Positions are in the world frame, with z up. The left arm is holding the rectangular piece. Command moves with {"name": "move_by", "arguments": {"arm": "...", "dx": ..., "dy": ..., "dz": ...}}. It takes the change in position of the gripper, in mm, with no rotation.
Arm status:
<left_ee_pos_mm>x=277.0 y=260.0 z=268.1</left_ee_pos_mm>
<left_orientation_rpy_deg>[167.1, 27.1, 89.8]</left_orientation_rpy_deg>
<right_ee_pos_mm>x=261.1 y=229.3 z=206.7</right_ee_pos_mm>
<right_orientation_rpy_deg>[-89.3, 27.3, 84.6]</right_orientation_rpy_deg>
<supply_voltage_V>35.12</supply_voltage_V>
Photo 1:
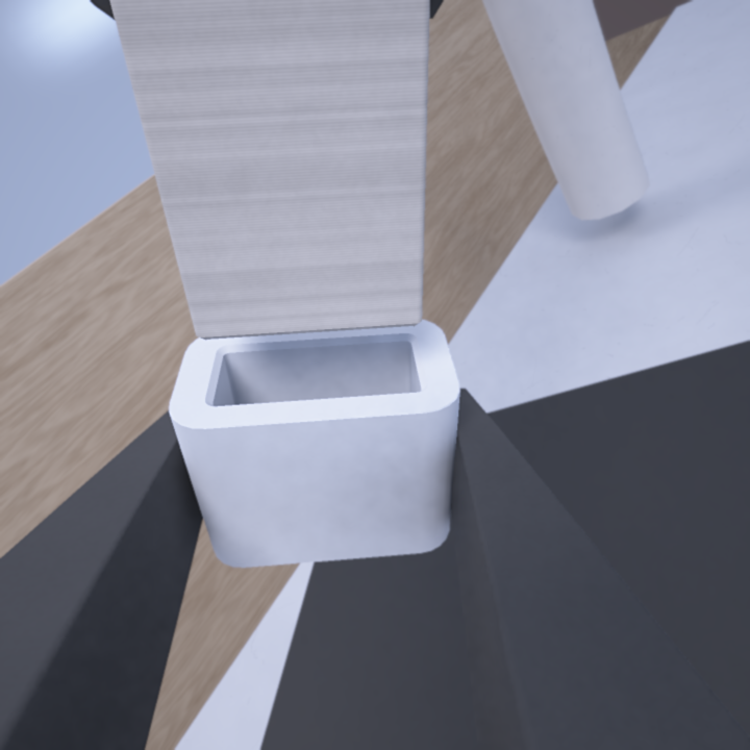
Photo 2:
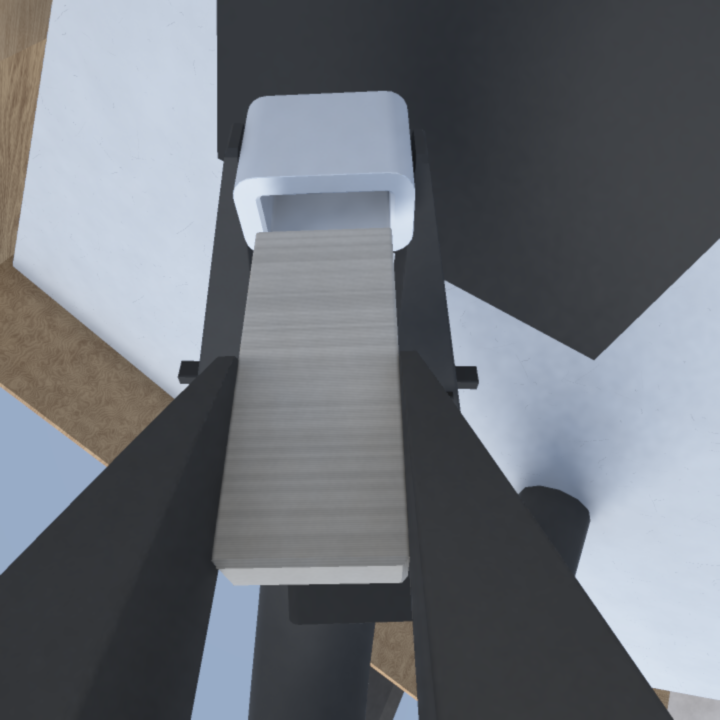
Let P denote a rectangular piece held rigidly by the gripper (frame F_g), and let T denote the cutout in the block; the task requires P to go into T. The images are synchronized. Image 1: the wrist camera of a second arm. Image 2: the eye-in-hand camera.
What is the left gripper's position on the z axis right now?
268.1
